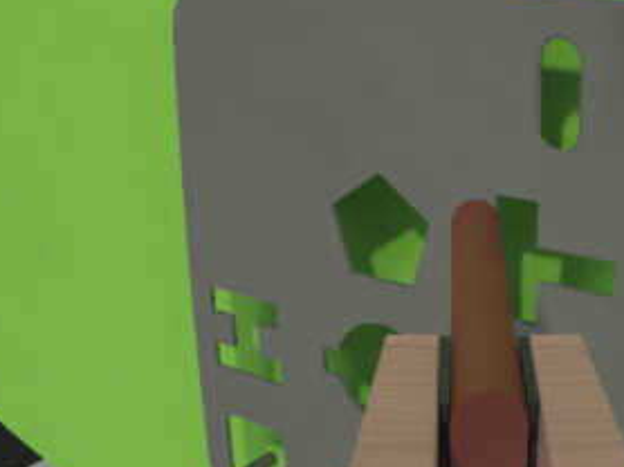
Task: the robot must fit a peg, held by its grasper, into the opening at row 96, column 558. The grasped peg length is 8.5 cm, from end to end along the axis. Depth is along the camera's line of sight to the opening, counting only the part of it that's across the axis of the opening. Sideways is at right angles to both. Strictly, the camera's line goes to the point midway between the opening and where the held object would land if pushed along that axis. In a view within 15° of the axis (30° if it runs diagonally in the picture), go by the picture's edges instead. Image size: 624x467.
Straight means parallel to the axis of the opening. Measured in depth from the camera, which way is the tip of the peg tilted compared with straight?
Away from the camera
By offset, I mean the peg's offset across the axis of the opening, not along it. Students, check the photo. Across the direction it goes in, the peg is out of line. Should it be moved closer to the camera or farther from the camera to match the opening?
Closer
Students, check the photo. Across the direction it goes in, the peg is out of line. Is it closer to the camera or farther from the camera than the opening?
Farther
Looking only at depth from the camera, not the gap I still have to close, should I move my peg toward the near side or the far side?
Toward the near side.
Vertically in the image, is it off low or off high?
Low
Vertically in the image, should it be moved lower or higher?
Higher
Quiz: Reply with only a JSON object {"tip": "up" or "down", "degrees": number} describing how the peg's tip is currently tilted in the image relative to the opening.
{"tip": "up", "degrees": 14}
